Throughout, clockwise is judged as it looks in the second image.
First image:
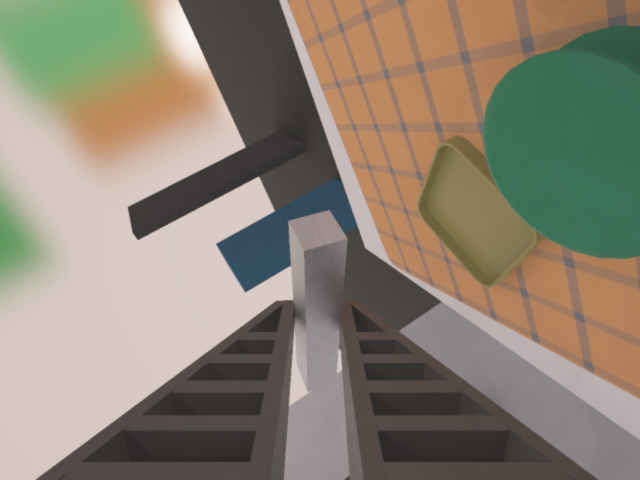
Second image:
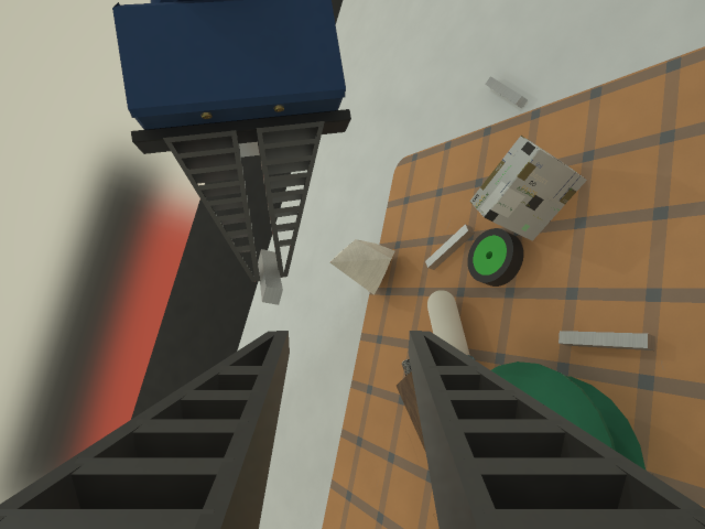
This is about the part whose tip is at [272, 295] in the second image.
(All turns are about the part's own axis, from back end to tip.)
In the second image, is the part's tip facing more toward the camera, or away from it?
toward
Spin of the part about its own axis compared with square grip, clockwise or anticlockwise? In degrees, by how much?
22 deg clockwise
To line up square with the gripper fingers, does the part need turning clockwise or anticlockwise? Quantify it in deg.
22 deg anticlockwise
